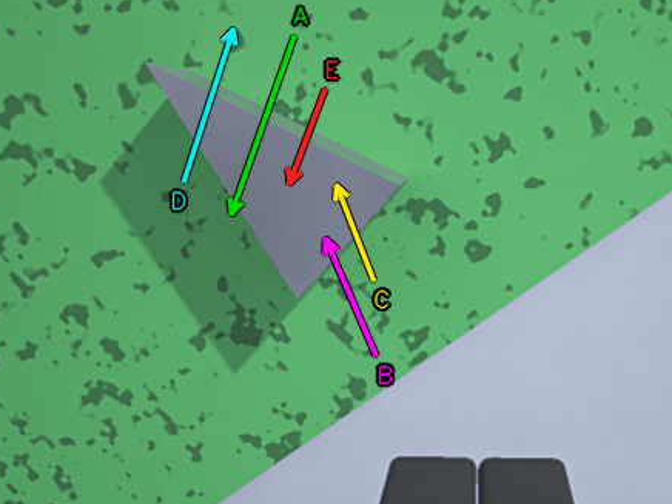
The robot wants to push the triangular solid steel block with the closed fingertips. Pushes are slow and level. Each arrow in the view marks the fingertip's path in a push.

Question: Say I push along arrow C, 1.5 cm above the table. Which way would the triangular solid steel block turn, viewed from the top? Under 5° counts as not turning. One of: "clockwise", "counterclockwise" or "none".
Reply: counterclockwise
